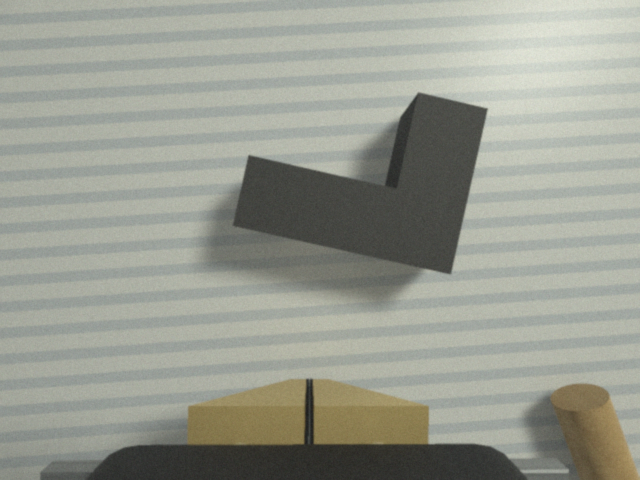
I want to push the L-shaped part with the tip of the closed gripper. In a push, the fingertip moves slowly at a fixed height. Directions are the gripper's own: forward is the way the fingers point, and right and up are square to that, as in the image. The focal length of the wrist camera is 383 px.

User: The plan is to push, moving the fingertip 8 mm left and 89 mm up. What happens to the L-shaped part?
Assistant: It slides, and turns clockwise by about 45° (seen from above).

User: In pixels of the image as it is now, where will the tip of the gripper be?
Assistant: (290, 169)
